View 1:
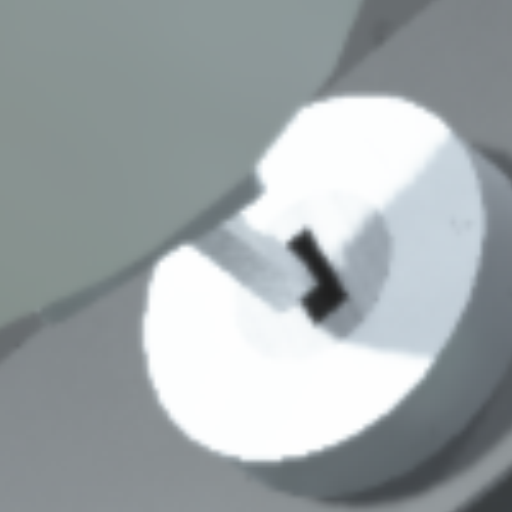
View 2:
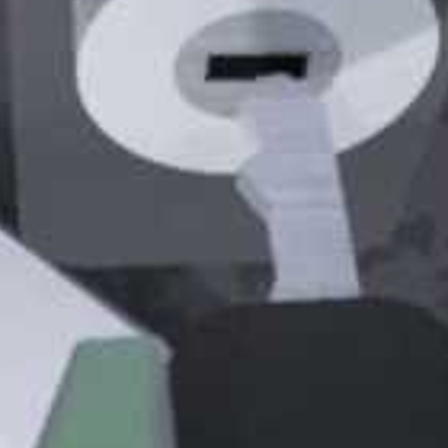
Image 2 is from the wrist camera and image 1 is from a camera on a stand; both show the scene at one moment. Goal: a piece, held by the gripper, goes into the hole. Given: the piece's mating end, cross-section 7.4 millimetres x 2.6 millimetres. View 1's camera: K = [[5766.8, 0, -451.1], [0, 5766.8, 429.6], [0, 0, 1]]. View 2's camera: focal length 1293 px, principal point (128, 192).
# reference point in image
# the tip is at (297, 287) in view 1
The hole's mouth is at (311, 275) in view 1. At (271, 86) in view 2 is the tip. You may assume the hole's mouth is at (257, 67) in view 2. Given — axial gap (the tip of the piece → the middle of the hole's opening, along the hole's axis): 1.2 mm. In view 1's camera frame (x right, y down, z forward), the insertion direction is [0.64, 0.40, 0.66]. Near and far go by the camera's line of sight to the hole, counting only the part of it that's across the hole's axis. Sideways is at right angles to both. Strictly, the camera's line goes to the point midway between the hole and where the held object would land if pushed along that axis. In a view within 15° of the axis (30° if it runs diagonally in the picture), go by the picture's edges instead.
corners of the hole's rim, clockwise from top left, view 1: (273, 253), (308, 224), (350, 298), (314, 327)
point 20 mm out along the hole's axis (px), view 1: (150, 153)
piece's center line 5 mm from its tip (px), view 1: (257, 257)
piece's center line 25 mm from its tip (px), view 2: (315, 372)
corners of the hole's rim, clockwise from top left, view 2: (207, 54), (310, 52), (304, 79), (204, 82)
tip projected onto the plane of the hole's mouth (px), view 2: (269, 74)
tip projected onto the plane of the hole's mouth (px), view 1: (306, 294)
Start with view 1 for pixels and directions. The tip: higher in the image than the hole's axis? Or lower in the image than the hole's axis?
lower
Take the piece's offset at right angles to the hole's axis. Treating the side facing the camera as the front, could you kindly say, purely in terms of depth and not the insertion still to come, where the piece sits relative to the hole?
In front of it
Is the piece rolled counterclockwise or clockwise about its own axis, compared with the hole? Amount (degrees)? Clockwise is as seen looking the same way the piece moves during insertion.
counterclockwise, 2.2°
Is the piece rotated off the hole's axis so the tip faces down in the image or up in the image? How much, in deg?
0.0°
